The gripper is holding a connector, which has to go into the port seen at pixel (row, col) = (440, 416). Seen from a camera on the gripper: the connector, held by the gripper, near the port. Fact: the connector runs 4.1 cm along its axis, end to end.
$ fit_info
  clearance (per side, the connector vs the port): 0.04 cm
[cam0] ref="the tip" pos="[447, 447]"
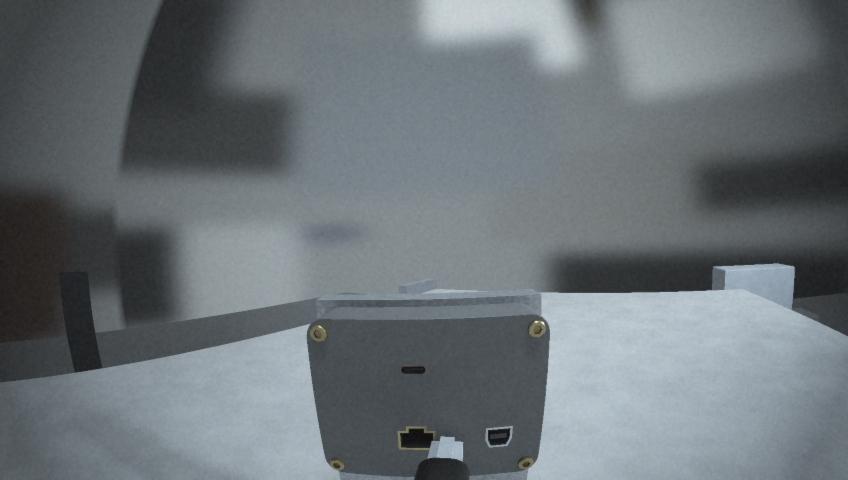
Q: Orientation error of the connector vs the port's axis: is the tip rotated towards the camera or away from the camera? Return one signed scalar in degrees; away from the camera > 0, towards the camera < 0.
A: 0
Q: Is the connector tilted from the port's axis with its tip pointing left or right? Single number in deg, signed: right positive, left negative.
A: 6
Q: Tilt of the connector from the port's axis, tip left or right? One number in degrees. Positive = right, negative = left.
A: 6
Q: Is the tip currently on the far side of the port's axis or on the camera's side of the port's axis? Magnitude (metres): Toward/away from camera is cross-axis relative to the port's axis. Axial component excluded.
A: far side, 0.0012 m
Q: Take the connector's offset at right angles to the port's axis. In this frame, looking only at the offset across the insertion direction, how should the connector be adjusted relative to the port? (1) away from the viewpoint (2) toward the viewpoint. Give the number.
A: 2
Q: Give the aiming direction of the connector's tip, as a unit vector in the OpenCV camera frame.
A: [0.15, 0.00, 0.99]
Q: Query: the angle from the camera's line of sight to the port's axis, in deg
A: 35°
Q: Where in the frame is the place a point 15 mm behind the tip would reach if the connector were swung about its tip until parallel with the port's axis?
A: [448, 472]
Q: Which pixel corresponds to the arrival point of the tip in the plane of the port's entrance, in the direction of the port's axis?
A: [447, 443]
